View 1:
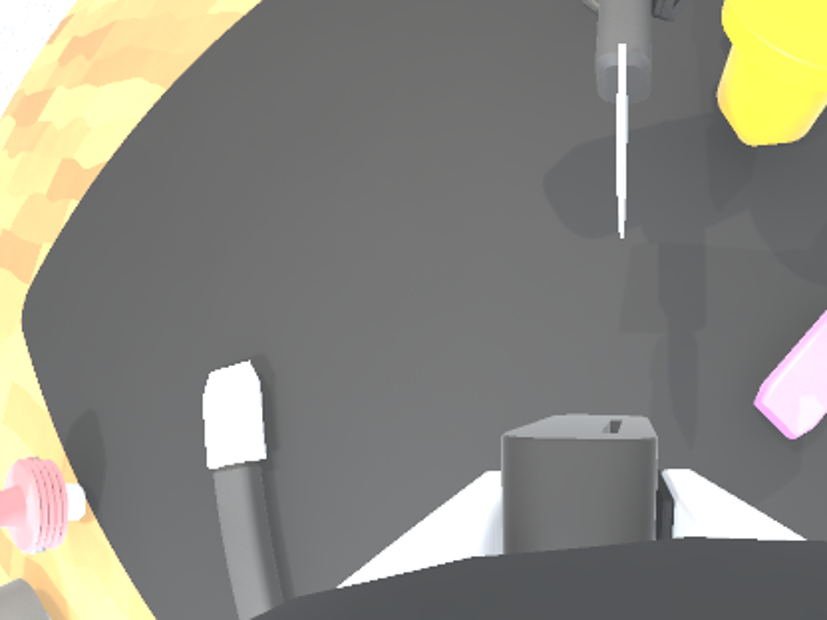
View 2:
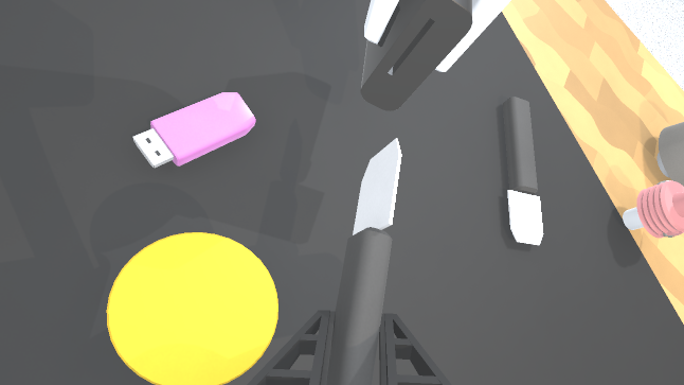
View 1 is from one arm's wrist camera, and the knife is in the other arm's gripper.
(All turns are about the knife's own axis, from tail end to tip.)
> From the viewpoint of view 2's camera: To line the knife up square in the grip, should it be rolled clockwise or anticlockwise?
Anticlockwise

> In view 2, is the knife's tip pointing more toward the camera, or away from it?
Away

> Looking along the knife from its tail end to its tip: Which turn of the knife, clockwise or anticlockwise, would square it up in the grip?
Anticlockwise

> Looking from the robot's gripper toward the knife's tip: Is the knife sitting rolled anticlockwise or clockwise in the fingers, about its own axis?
Clockwise
